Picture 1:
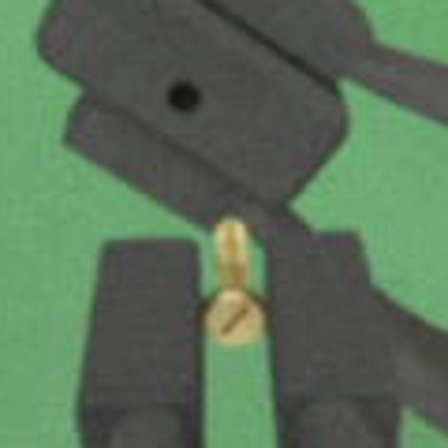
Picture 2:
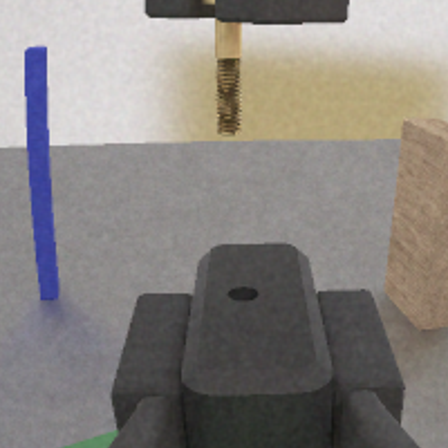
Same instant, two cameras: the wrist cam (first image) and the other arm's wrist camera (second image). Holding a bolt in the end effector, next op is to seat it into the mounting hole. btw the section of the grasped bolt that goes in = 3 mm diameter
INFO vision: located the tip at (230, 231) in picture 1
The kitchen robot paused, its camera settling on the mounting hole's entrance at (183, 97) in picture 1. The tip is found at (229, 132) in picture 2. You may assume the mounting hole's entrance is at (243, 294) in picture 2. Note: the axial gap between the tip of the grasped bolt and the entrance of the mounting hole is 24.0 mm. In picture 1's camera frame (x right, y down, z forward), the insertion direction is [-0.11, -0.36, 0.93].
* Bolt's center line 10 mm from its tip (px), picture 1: (232, 283)
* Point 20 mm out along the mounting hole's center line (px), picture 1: (179, 171)
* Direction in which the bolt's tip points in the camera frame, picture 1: [-0.11, -0.36, 0.93]
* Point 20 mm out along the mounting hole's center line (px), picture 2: (239, 150)
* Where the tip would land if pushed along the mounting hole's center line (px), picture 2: (234, 320)
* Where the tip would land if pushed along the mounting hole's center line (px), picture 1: (226, 135)
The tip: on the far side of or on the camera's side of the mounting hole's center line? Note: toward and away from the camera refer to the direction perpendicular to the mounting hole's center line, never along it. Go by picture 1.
Far side
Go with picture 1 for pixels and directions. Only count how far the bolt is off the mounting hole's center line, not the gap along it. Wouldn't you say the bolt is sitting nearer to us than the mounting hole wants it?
No
